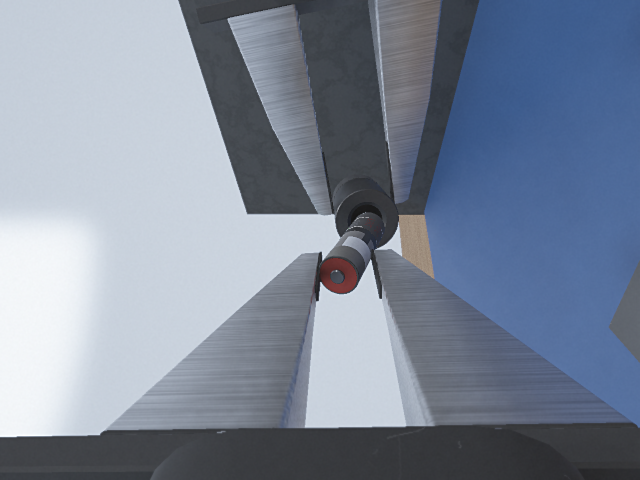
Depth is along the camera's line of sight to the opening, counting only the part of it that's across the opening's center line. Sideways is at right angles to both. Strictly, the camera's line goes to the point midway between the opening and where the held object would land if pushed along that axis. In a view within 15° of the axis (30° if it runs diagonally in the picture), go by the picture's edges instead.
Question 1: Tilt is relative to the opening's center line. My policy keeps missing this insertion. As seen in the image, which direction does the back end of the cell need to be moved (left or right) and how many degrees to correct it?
Right, 18.4 degrees
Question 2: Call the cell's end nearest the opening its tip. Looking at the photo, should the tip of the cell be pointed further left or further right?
It should be pointed further left.
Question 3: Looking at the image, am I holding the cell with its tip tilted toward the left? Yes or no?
No
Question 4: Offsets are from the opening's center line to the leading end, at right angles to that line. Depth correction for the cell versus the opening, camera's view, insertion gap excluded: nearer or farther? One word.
nearer
